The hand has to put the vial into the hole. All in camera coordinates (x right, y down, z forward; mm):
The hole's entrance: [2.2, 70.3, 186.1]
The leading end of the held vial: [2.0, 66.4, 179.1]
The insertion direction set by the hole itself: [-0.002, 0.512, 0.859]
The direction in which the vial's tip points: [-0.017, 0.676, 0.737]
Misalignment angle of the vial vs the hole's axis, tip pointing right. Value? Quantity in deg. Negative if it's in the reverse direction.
-1

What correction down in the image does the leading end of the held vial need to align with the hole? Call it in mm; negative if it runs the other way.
-0.3

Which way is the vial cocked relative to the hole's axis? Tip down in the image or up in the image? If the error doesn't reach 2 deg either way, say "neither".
down
